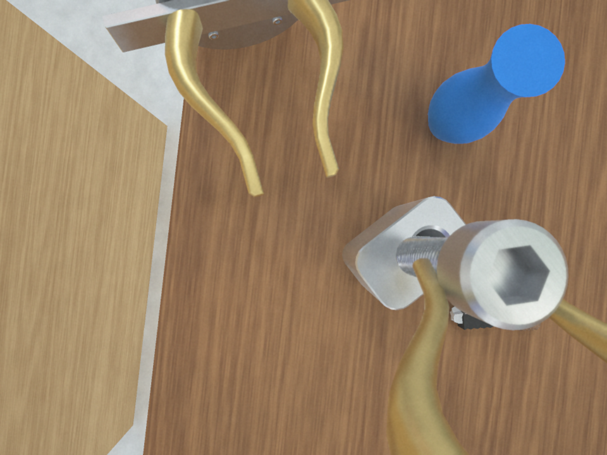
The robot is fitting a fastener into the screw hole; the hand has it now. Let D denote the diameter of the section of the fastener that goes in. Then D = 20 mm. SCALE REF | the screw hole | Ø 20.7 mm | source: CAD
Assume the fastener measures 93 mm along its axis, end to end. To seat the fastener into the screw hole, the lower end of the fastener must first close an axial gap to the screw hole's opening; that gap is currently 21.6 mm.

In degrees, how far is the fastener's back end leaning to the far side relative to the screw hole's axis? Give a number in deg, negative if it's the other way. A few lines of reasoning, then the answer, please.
Tip at (414, 255)
50 mm back along its center line: (454, 263)
If it were straight, that would be at (450, 263)
The difference has a component of 4.8 px to the far side
At about 2.64 px/mm, that's 4.8 / 2.64 = 1.8 mm
Its back end leans asin(1.8 / 50) = 2° that way, so its tip points to the near side
Final answer: 2
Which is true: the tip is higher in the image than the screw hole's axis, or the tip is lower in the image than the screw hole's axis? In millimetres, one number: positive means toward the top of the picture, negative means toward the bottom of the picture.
-5.8
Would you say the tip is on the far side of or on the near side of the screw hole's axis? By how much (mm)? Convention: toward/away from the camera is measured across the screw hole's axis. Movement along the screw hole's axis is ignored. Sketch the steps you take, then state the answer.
Tip at (414, 255), screw hole at (431, 247)
Gap along the axis ≈ 21.6 mm
Pushed straight in, it lands at (403, 253)
Its miss has a component of 26.4 px to the near side
Scale that way ≈ 1.8 px/mm
Offset = 26.4 / 1.8 = 14.7 mm
Final answer: 14.7 mm to the near side
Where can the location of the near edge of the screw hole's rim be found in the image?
(413, 244)
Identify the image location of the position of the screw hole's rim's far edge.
(449, 250)
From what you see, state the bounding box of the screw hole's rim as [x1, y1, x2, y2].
[412, 228, 449, 265]
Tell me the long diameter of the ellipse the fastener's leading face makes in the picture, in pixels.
36
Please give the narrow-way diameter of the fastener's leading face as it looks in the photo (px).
35
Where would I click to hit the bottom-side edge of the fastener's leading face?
(411, 273)
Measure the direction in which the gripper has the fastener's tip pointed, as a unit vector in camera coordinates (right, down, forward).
[-0.04, 0.01, 1.00]
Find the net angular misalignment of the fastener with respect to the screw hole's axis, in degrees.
2
